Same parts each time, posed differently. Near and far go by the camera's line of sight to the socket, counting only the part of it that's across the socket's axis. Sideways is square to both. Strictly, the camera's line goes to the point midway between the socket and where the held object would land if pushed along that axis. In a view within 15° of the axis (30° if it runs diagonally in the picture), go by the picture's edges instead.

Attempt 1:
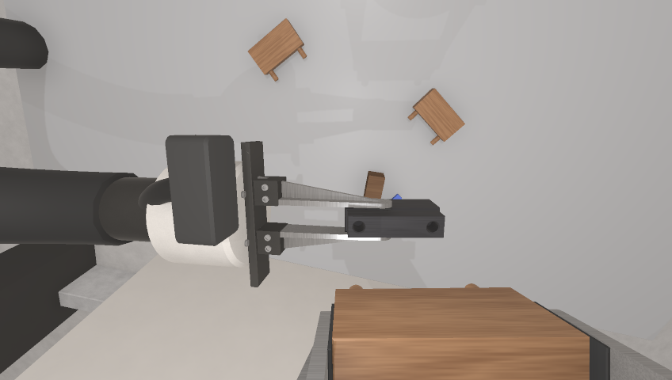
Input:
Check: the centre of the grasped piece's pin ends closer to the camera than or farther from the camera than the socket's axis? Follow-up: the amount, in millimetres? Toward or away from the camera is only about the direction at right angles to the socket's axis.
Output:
Farther, 2 mm
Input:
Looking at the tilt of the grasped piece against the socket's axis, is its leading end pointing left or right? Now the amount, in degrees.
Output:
Left, 5°
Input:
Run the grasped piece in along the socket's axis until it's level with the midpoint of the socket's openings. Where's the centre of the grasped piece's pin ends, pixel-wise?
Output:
(388, 234)
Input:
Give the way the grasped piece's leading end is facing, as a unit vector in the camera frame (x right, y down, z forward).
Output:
[0.02, -0.03, 1.00]
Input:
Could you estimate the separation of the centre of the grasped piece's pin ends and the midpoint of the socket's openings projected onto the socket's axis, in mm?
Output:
64 mm

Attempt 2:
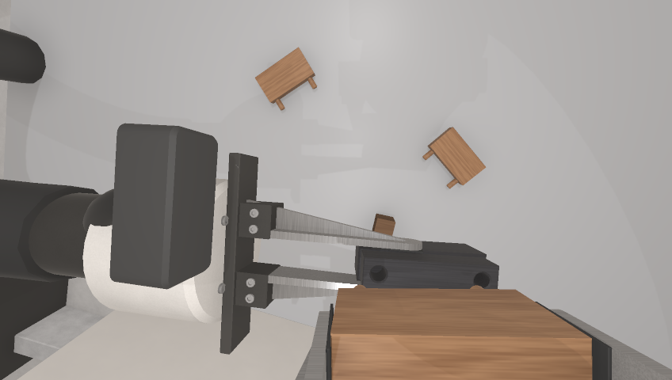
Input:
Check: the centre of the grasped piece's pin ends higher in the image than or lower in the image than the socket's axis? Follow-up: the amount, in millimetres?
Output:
Lower, 2 mm
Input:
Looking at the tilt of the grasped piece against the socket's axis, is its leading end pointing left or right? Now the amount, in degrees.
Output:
Right, 3°
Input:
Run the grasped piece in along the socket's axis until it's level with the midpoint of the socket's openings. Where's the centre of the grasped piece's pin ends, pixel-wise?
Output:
(409, 281)
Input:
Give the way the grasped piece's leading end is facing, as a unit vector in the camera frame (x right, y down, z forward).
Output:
[0.07, -0.01, 1.00]
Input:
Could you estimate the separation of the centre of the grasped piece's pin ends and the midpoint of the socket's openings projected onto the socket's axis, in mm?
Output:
12 mm

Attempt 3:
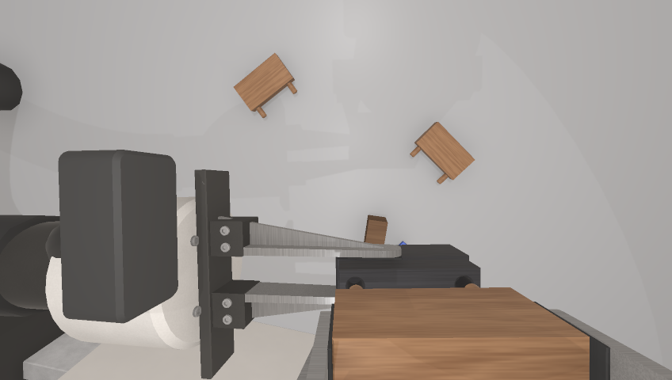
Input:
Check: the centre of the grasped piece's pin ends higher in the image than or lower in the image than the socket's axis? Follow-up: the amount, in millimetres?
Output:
0 mm
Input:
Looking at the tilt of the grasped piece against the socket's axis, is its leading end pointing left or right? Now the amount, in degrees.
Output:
0°
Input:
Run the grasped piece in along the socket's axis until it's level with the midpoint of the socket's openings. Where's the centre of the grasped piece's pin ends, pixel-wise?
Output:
(409, 285)
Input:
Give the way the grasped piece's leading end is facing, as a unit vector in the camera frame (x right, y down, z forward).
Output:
[0.02, -0.03, 1.00]
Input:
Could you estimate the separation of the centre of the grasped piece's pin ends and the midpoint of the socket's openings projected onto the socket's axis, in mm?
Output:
6 mm

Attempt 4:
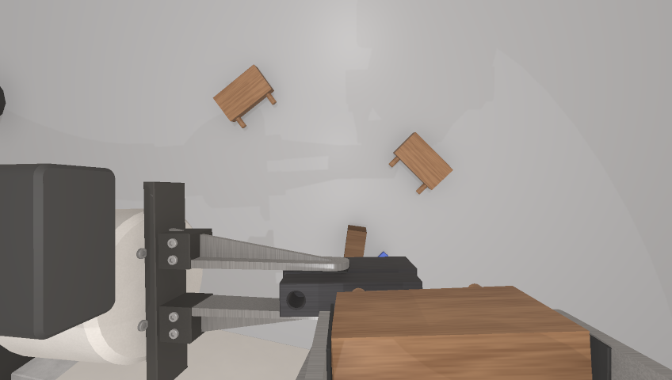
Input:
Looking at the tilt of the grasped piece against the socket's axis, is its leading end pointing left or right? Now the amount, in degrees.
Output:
Right, 2°
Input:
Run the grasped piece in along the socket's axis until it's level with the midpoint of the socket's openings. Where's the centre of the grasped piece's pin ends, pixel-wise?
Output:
(413, 289)
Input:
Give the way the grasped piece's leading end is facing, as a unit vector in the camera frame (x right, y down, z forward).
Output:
[0.05, 0.00, 1.00]
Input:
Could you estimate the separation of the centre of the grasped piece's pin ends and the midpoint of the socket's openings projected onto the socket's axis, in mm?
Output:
4 mm

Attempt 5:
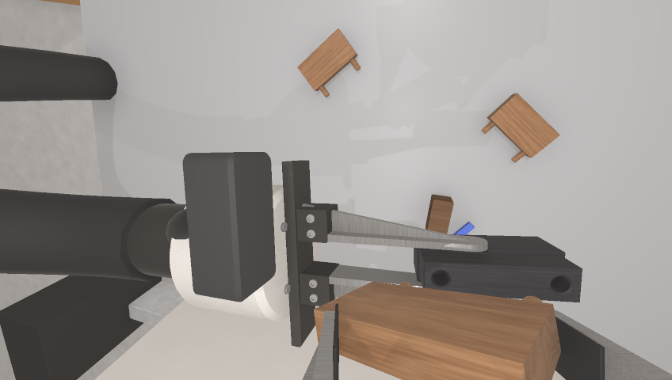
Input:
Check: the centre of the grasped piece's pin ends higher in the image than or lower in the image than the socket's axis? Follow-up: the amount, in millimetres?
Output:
0 mm
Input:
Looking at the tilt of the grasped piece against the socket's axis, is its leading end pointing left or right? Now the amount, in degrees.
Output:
Right, 34°
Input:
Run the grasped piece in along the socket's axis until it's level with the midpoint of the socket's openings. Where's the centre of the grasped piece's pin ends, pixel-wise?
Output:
(453, 278)
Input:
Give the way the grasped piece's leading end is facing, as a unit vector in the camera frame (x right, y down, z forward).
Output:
[0.71, -0.07, 0.70]
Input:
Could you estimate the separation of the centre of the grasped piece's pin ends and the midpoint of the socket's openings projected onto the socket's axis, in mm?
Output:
15 mm

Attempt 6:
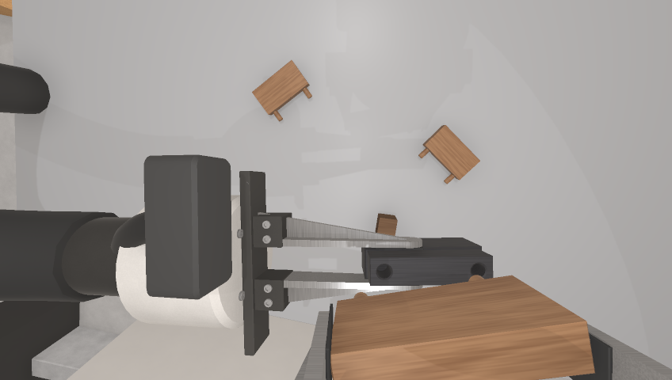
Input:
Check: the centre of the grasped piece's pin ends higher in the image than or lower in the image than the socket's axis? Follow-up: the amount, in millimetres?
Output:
0 mm
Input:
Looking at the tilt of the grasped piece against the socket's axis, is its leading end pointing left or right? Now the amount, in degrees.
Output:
Right, 3°
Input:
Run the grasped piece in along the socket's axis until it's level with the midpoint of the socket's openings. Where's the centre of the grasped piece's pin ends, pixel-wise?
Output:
(404, 271)
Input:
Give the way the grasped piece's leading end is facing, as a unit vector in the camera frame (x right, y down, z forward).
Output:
[0.08, -0.03, 1.00]
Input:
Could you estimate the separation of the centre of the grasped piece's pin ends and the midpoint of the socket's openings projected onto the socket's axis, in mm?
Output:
25 mm

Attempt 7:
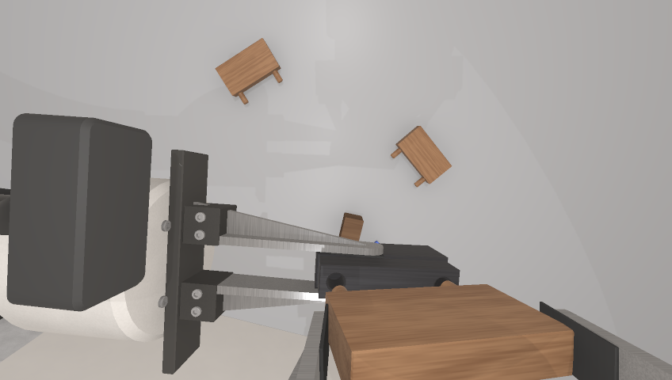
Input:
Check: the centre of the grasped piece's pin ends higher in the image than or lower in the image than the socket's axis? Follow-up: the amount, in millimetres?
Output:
0 mm
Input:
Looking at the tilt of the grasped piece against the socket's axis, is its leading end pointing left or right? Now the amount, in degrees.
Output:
Left, 8°
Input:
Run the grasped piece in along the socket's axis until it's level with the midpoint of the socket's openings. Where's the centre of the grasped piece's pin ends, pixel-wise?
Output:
(390, 284)
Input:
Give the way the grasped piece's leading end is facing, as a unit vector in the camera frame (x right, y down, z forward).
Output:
[-0.21, -0.06, 0.98]
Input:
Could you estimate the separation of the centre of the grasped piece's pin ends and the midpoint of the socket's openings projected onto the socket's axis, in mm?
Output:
6 mm
